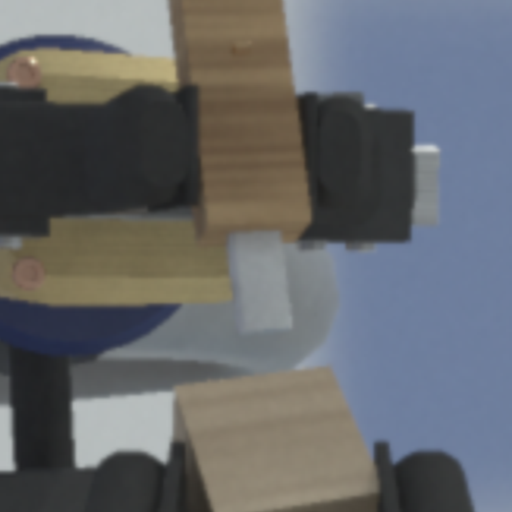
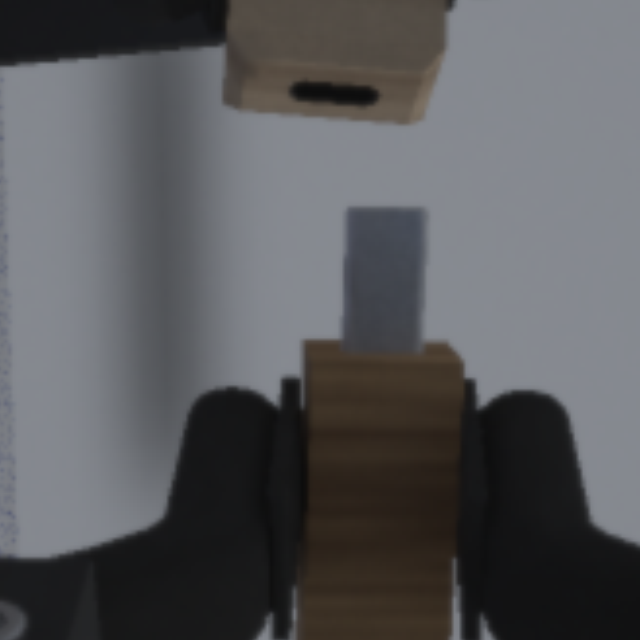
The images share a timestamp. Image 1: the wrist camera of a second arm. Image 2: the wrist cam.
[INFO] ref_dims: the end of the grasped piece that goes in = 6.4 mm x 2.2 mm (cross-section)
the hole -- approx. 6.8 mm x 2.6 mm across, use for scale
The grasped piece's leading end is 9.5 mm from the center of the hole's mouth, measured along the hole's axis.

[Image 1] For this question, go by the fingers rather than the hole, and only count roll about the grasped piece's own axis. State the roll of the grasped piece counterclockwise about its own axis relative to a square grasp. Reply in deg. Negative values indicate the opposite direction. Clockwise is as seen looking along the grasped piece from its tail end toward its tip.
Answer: -7

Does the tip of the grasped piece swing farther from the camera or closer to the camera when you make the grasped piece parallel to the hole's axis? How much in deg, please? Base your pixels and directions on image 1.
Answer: Closer, 32°

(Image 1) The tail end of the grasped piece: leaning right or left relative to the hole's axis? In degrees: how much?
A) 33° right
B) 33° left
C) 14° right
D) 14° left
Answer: C
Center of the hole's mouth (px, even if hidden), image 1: (249, 399)
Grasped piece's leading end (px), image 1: (264, 331)
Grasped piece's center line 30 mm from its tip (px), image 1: (233, 75)
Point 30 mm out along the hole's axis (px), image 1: (185, 226)
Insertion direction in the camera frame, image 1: [0.28, 0.72, -0.64]
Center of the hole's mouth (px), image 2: (334, 93)
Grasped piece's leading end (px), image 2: (387, 207)
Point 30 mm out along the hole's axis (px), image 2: (325, 455)
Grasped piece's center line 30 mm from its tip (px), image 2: (373, 578)
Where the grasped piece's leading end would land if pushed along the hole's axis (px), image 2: (388, 102)
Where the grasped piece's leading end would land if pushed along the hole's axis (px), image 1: (288, 391)
